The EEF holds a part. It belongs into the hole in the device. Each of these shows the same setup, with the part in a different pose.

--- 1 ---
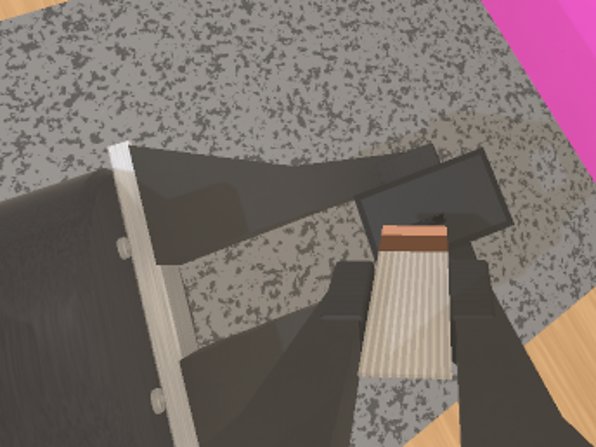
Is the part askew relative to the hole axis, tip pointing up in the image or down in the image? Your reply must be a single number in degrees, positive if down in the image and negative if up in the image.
-29

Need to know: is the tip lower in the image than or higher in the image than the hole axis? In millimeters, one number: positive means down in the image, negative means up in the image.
0

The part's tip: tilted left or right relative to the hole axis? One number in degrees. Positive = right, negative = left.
1

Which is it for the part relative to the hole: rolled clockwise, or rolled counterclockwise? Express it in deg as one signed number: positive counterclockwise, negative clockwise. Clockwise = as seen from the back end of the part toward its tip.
-21
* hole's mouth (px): [416, 228]

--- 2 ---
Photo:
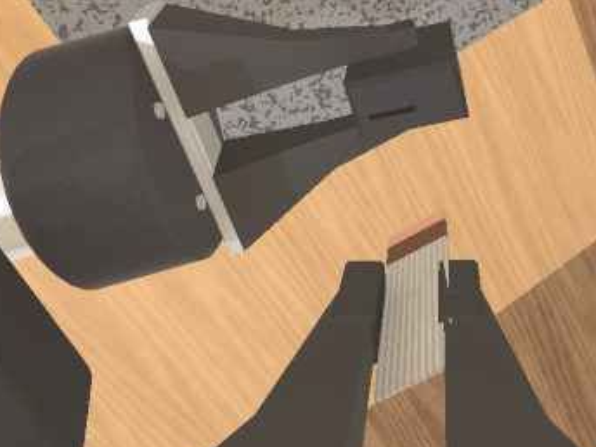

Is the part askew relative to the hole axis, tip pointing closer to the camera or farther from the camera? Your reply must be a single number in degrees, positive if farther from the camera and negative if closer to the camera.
8

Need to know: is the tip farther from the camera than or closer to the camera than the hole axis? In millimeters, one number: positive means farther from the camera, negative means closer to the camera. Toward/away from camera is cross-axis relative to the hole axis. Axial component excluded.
-4

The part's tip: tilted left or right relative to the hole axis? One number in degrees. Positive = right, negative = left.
1

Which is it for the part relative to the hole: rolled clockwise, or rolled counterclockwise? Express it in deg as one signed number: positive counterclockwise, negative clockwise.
18
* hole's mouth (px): [391, 113]

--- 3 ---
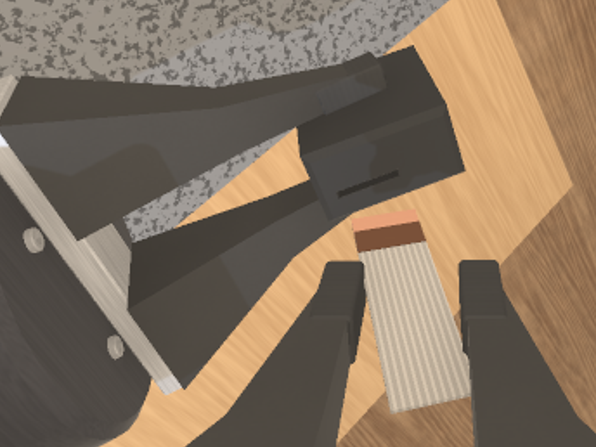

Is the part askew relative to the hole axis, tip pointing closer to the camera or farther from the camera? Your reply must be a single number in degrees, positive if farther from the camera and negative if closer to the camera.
0

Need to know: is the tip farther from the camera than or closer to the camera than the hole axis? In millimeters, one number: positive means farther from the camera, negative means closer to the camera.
1

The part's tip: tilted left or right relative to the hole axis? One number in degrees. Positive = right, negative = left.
0

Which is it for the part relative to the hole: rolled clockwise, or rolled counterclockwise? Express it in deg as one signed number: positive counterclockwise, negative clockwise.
-14
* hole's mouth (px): [368, 184]

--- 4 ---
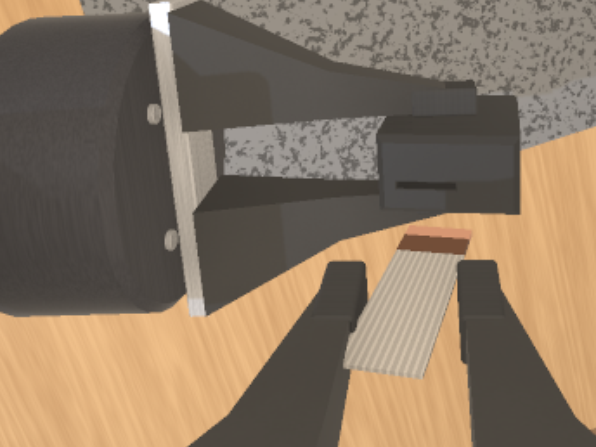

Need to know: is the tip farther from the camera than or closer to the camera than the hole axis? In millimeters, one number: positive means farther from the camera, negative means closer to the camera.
1

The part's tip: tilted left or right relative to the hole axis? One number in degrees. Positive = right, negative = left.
7

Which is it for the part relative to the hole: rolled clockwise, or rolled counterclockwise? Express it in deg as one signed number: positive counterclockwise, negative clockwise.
2
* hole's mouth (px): [425, 186]
